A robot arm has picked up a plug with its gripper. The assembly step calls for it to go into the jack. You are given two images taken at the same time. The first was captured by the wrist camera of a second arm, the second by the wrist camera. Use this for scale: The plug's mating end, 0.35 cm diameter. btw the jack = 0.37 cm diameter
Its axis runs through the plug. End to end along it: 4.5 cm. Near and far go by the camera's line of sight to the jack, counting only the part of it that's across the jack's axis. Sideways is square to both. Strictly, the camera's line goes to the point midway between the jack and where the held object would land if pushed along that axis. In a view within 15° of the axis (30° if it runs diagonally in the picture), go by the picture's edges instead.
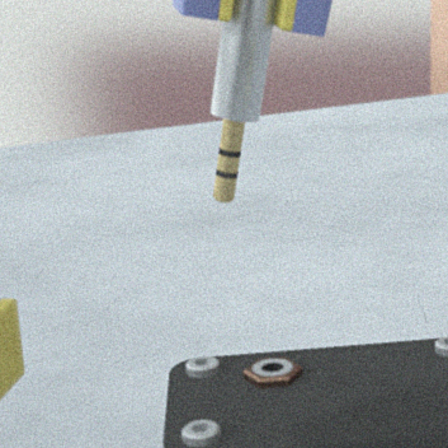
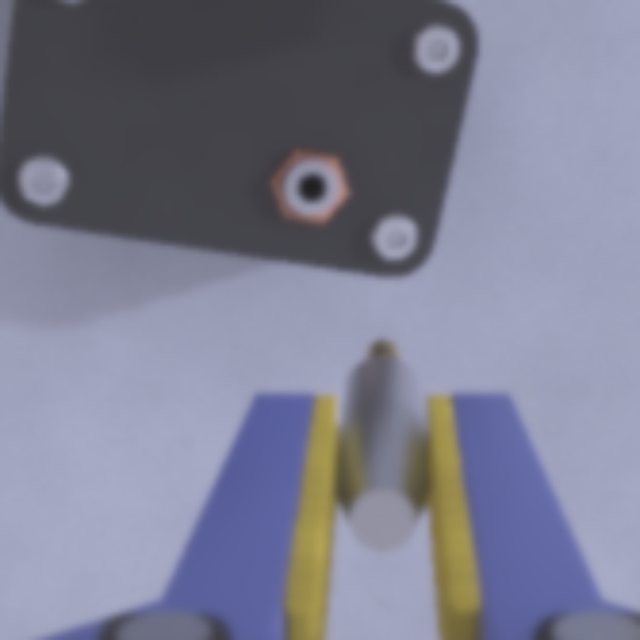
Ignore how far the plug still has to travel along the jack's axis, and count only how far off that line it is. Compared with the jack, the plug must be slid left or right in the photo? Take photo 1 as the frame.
Right
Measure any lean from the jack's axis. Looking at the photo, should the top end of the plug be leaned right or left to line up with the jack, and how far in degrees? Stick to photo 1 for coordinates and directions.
Left, 12°
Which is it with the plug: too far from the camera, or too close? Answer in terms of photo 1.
Too far from the camera, 11 mm.
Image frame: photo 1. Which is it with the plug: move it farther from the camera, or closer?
Move it closer to the camera, 11 mm.
